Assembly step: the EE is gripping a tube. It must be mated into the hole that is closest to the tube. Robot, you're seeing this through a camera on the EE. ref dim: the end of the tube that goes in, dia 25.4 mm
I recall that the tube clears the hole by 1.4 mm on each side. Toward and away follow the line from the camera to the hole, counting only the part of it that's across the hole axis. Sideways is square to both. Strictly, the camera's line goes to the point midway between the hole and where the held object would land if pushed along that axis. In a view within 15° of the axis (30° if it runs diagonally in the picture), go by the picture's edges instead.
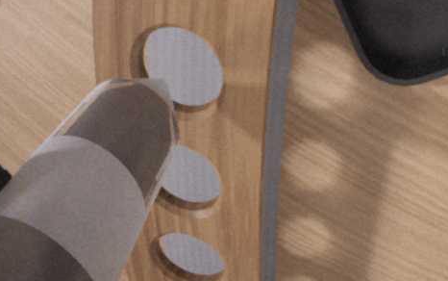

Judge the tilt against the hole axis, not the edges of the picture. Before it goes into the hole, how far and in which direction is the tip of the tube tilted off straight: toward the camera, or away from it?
5.9° away from the camera
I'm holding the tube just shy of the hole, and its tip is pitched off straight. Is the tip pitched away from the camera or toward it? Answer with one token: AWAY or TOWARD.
AWAY
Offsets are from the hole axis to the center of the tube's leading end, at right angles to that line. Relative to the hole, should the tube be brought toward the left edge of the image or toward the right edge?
It should be brought toward the right edge.
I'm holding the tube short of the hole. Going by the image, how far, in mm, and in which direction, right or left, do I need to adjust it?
1.4 mm, right
